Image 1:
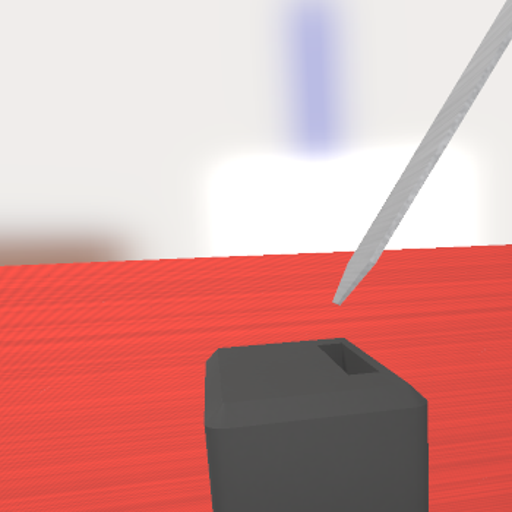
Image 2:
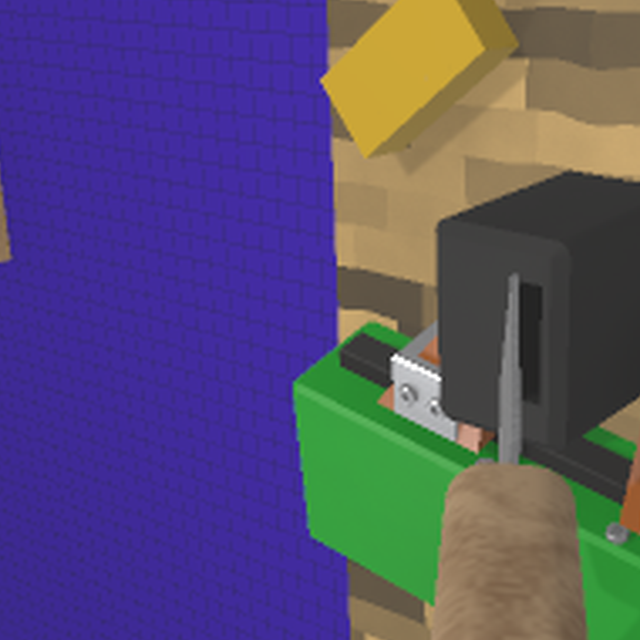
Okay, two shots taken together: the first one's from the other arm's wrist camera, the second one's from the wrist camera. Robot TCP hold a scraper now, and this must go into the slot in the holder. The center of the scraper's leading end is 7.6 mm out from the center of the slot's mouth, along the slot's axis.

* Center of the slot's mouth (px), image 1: [344, 357]
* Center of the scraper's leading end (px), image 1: [335, 303]
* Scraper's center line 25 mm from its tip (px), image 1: [412, 177]
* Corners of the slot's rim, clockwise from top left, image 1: [317, 345], [341, 343], [379, 371], [348, 375]
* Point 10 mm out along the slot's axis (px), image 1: [342, 294]
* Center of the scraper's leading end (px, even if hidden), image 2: [509, 313]
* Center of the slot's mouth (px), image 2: [530, 344]
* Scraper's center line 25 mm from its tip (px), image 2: [508, 370]
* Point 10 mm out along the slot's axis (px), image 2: [496, 362]
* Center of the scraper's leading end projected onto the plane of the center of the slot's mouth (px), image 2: [534, 300]
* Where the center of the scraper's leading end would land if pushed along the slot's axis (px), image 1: [337, 346]
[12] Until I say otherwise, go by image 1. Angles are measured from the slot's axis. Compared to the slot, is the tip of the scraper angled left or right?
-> Left.
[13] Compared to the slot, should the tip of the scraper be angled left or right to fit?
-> Right.
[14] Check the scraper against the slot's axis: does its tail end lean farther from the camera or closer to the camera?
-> Farther
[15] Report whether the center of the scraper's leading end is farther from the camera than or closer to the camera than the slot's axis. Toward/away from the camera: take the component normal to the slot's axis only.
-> Farther
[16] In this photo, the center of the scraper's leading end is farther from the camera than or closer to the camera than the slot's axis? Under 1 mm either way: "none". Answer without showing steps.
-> Farther
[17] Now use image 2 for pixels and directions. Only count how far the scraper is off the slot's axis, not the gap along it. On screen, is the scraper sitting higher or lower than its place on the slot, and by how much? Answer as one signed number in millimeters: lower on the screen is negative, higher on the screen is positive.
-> +6.4 mm
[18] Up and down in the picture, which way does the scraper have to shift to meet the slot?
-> Down
